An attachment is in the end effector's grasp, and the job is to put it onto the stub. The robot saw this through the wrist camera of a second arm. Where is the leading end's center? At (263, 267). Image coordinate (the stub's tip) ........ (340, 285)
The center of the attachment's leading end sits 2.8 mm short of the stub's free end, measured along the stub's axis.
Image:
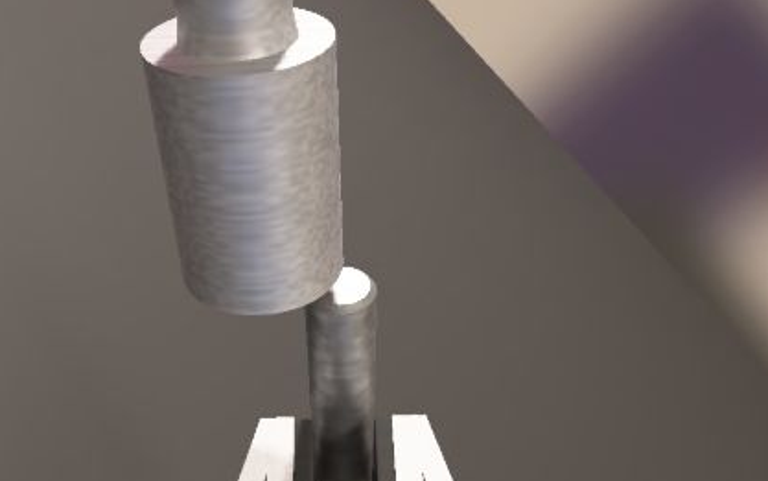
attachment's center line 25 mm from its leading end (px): (237, 28)
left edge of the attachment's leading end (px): (183, 273)
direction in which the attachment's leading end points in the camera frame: [0.04, 0.76, 0.65]
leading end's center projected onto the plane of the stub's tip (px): (265, 288)
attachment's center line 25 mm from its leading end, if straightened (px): (239, 33)
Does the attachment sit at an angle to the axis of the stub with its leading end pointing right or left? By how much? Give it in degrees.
right, 1 deg
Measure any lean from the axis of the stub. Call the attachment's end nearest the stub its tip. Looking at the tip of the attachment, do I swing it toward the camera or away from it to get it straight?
Away
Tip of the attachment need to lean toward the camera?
No
